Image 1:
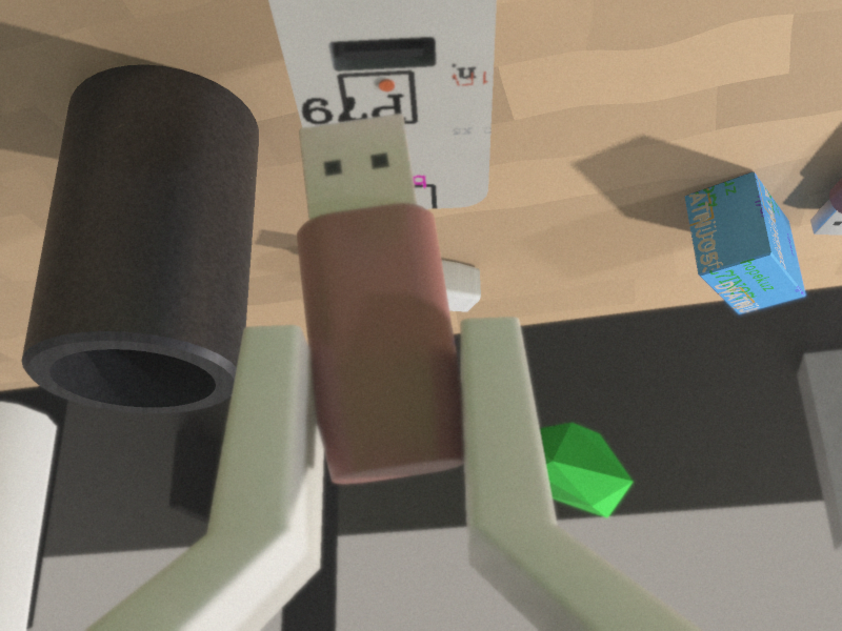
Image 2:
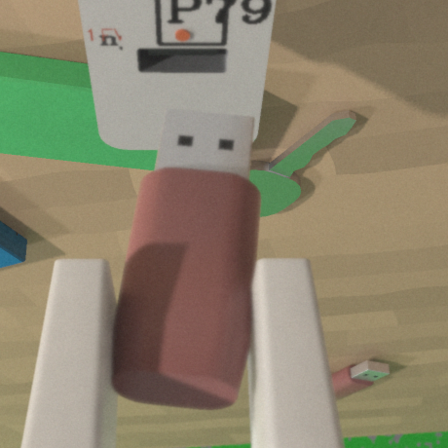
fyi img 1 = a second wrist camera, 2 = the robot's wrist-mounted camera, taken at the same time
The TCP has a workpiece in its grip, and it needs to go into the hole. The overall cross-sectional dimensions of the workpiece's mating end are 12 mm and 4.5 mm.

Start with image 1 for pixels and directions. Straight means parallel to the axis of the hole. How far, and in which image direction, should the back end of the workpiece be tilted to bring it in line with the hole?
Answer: 7° to the left
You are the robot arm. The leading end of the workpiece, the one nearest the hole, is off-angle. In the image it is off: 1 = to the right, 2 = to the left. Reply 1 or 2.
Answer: 2
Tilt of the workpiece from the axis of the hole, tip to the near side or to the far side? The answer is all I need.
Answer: Near side
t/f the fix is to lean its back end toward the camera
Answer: true
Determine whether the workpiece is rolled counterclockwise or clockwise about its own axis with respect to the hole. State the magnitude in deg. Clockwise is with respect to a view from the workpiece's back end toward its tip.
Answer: 0 degrees
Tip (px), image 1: (352, 129)
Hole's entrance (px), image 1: (383, 54)
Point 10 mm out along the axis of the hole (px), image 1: (383, 121)
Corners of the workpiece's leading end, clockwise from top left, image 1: (297, 127), (402, 111), (404, 131), (304, 146)
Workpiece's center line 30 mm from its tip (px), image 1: (386, 379)
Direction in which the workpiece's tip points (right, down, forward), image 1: [-0.14, -0.94, 0.30]
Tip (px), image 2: (209, 123)
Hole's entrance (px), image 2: (182, 60)
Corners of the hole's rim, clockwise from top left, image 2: (136, 48), (228, 48), (226, 73), (138, 72)
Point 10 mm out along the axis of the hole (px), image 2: (182, 118)
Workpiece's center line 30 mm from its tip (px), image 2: (184, 312)
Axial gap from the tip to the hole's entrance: 10.9 mm
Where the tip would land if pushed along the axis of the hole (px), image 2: (208, 60)
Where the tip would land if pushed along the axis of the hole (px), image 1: (353, 56)
